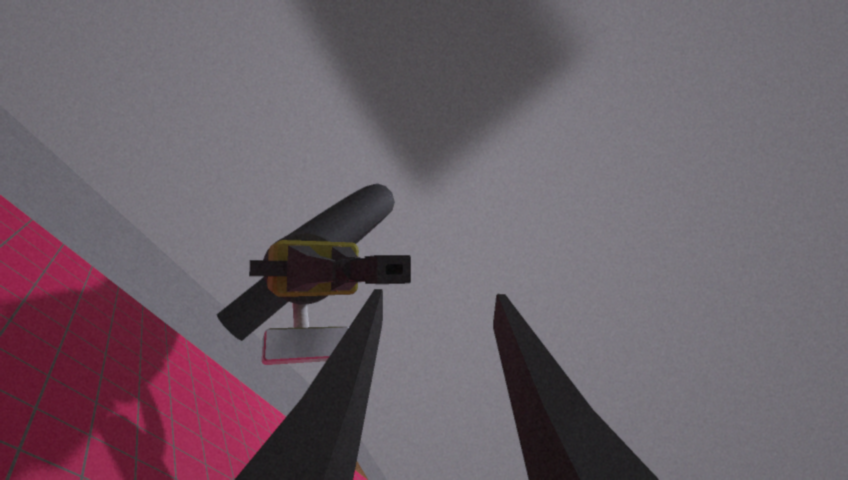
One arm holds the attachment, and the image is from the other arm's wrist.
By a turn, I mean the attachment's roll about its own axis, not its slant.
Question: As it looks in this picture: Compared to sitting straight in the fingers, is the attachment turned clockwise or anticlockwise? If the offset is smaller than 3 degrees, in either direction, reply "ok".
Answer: ok
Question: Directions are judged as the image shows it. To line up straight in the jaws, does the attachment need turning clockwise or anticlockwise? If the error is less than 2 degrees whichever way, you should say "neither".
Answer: neither
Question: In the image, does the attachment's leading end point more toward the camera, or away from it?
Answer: toward
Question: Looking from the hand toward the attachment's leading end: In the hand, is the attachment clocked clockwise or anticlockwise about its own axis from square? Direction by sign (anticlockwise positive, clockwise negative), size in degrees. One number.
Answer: -1
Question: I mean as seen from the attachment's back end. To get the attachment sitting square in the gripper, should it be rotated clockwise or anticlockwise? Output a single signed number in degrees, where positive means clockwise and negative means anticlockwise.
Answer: -1
